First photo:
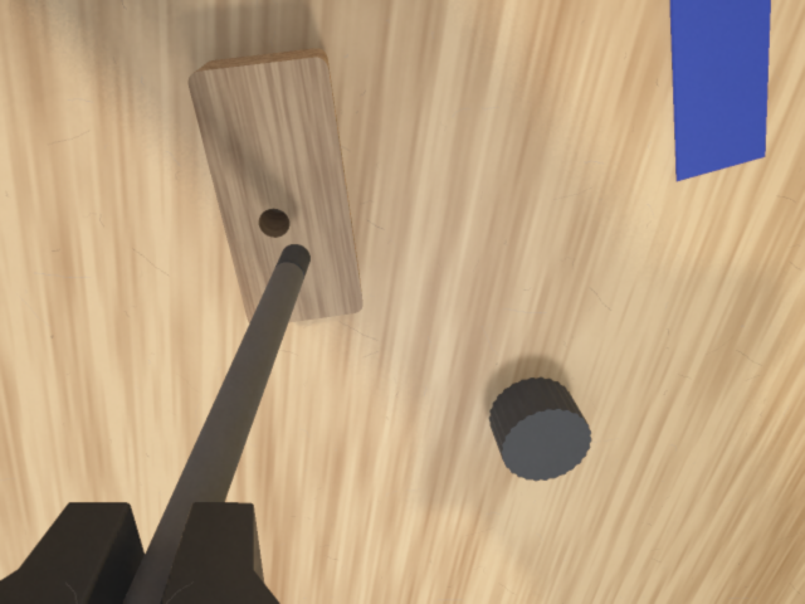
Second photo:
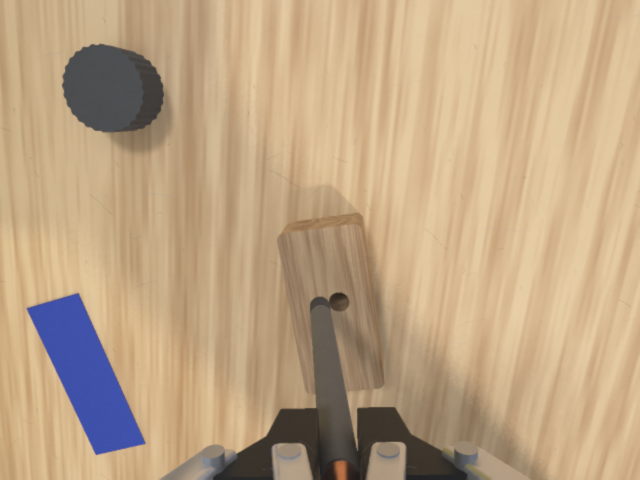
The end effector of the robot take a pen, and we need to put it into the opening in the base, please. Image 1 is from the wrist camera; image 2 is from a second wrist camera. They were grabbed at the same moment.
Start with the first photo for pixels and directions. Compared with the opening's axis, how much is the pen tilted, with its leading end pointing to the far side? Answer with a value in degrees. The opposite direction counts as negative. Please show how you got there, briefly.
If it were straight, the pen would be seen about 23° from end-on
It's seen about 29° from end-on
Its rear end leans 29 - 23 = 6° to the far side, so its leading end points to the near side
=> -6
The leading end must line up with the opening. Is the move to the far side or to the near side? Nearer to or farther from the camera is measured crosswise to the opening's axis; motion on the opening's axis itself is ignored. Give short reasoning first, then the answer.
The first photo: leading end at (296, 255), opening at (274, 223)
The second photo: leading end at (319, 305), opening at (339, 302)
Let g be the gap along the axis, d the offset away from the first photo's camera, and s the offset to the right in the first photo
s ≈ 8.5 mm
In the first photo it looks 8.3 mm out along the axis: 0.36 g + 0.93 d - 0.05 s = 8.3
In the second photo it looks 3.1 mm out along the axis: 0.37 g - 0.93 d = 3.1
Solving: g = 16.2 mm, d = 3.1 mm
=> Near side
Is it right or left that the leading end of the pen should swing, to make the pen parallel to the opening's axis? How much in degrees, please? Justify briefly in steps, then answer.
Leading end at (296, 255)
50 mm back along its center line: (259, 348)
If it were straight, that would be at (288, 338)
The difference has a component of 27.7 px left
At about 4.22 px/mm, that's 27.7 / 4.22 = 6.6 mm
Its rear end leans asin(6.6 / 50) = 8° that way, so its leading end points right
=> Left, 8°
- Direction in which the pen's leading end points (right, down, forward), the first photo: [0.04, -0.52, 0.86]
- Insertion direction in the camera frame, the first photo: [-0.11, -0.46, 0.88]
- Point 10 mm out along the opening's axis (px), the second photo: (337, 309)
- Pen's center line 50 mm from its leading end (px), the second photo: (325, 349)
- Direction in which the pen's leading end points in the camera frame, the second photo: [-0.04, -0.19, 0.98]
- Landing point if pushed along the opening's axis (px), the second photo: (323, 292)
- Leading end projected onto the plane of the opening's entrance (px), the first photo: (298, 236)
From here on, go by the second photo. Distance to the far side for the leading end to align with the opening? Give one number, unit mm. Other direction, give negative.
2.8
